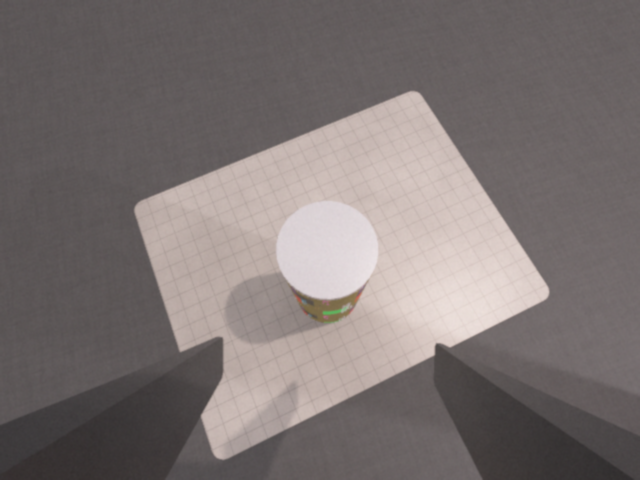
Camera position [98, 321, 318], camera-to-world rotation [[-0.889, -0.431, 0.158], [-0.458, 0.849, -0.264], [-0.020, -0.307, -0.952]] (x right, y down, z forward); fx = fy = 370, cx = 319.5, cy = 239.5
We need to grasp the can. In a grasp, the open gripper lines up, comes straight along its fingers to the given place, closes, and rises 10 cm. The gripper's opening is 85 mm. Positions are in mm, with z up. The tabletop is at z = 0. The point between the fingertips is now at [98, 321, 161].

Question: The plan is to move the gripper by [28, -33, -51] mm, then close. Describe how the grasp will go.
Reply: It's held firmly, and lifts cleanly.

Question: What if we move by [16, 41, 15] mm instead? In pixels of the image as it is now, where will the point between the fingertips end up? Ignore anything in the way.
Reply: [232, 446]

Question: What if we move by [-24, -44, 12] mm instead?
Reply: [432, 284]
